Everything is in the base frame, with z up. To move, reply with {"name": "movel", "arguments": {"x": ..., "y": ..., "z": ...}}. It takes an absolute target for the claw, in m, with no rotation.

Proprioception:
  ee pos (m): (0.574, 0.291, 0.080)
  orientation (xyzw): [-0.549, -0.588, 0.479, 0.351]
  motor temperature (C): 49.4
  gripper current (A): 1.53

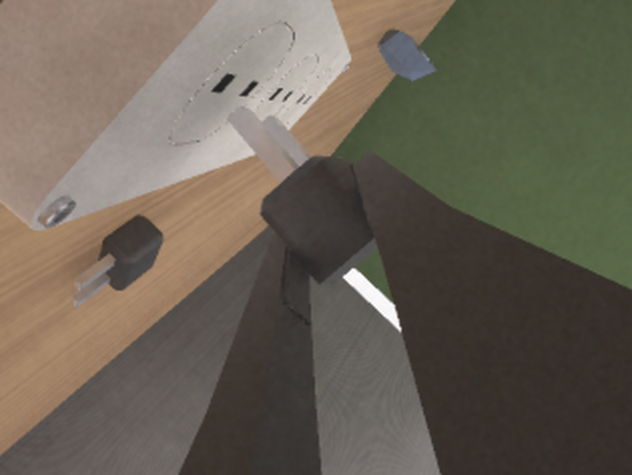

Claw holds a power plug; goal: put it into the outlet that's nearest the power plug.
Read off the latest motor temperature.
49.4 C
